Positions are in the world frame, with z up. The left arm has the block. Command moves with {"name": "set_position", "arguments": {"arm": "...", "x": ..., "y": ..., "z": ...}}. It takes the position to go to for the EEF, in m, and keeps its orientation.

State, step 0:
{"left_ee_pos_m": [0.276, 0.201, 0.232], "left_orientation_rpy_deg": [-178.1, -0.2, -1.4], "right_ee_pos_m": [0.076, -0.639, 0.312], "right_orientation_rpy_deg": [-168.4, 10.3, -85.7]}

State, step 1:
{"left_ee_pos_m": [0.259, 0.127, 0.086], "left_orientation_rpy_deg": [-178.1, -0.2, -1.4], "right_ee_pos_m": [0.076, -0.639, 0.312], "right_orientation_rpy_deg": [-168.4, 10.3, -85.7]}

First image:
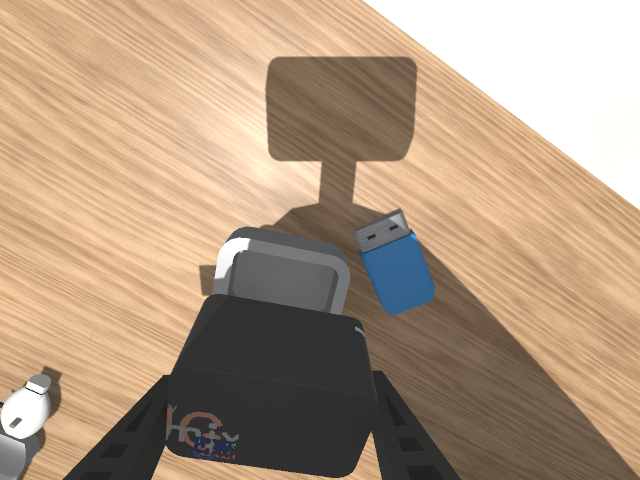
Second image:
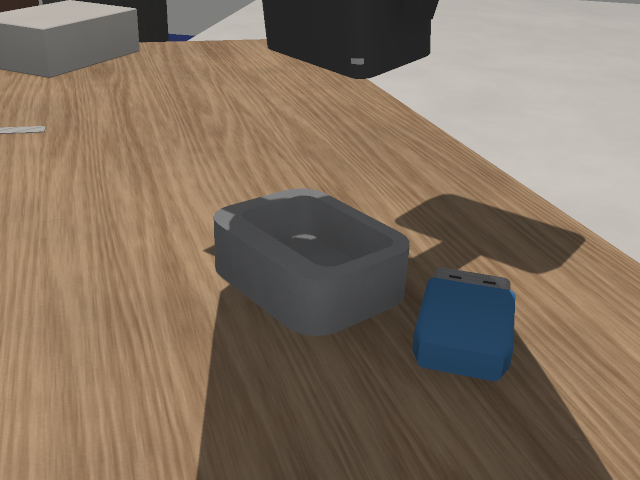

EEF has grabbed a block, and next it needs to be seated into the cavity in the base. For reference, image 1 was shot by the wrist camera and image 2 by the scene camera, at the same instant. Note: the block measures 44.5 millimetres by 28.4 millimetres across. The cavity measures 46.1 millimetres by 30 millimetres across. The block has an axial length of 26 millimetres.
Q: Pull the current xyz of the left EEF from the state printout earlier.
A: [0.259, 0.127, 0.086]
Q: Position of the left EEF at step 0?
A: [0.276, 0.201, 0.232]
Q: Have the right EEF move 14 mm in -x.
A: {"name": "set_position", "arguments": {"arm": "right", "x": 0.062, "y": -0.639, "z": 0.312}}
